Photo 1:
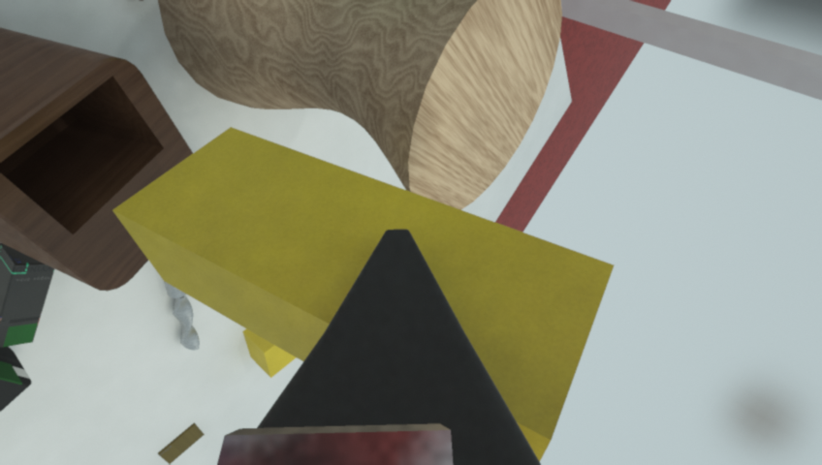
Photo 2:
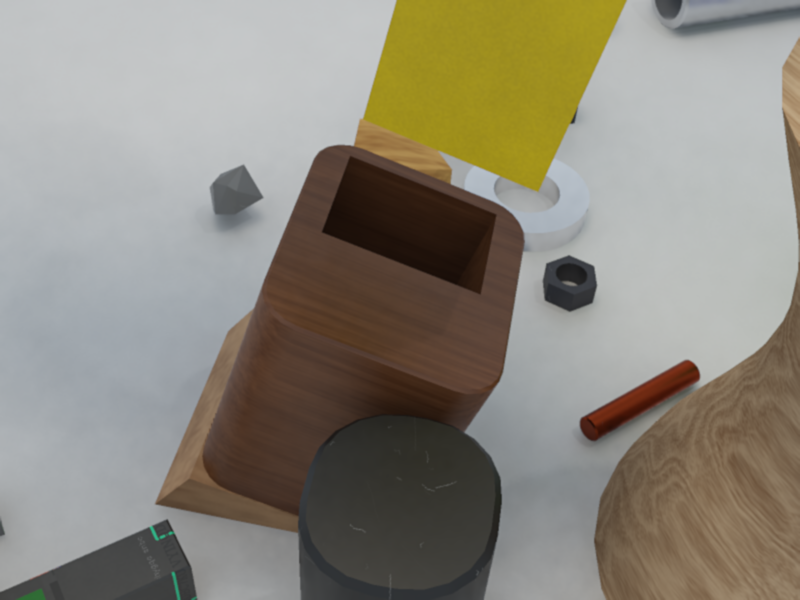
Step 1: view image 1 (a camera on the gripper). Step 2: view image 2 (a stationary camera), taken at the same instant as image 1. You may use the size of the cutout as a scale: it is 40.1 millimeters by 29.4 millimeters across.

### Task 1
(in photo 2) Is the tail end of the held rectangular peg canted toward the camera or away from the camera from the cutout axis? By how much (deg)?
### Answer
away, 1.0°
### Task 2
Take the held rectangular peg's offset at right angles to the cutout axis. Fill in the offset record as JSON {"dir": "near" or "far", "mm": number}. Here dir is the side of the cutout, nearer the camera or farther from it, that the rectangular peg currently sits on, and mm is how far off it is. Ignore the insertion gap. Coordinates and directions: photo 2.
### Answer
{"dir": "near", "mm": 5.6}
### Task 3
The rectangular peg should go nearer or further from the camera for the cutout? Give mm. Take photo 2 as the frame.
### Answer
Further, 5.6 mm.
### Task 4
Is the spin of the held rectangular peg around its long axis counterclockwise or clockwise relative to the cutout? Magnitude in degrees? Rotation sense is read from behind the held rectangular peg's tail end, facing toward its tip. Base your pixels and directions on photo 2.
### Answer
clockwise, 7.3°
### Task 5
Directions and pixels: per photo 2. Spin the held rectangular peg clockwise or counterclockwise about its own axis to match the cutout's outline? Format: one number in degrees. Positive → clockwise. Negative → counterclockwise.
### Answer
-7.3
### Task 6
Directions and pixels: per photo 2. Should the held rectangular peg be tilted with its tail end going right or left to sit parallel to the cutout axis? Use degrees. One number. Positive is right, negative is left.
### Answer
4.9
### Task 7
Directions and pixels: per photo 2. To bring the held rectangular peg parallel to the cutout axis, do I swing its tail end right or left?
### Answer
right
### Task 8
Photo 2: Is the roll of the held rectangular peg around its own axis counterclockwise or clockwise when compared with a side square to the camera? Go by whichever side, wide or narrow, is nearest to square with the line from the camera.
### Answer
clockwise
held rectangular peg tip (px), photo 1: (197, 203)
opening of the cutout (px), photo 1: (92, 156)
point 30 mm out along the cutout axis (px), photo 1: (166, 182)
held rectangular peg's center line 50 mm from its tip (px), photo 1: (338, 268)
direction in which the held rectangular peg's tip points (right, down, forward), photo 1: [-0.86, -0.34, 0.37]
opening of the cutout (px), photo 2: (413, 222)
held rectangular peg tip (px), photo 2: (467, 120)
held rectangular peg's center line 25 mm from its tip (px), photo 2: (505, 19)
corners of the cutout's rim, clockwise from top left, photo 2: (350, 155), (496, 214), (480, 294), (321, 232)
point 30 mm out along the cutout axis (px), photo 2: (457, 132)
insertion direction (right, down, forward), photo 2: [-0.32, 0.62, 0.72]
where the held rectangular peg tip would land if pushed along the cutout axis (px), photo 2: (409, 238)
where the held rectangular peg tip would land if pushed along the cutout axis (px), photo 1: (104, 169)
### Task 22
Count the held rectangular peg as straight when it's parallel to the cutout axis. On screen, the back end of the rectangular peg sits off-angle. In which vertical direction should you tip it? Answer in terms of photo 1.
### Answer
Up
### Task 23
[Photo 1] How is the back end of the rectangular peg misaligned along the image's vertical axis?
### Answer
Tilted down
